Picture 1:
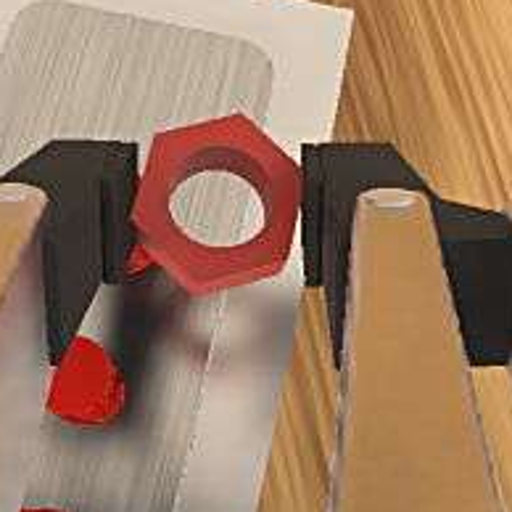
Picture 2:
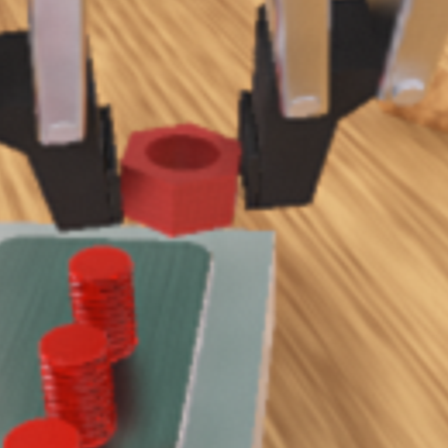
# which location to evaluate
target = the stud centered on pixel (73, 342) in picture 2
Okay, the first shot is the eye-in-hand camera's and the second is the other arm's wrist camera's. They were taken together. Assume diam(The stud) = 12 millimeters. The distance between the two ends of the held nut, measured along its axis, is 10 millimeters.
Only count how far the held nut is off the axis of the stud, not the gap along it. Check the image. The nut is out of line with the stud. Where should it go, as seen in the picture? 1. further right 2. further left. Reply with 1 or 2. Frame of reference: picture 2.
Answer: 2
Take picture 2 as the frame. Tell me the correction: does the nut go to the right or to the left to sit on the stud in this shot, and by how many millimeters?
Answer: To the left, 19.3 millimeters
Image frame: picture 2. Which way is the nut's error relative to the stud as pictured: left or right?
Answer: Right
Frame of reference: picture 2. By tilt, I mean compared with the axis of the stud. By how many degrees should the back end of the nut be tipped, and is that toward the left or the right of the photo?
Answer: 3°, toward the left.
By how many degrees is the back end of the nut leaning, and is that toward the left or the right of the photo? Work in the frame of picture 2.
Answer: 3°, toward the right.
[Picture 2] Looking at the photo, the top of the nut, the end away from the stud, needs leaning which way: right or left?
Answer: left
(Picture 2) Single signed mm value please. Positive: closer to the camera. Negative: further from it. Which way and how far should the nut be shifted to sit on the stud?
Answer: 20.1
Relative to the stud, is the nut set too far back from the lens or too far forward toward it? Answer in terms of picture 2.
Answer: Too far back from the lens, 20.1 mm.
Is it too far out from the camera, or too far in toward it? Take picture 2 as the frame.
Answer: Too far out from the camera, 20.1 mm.
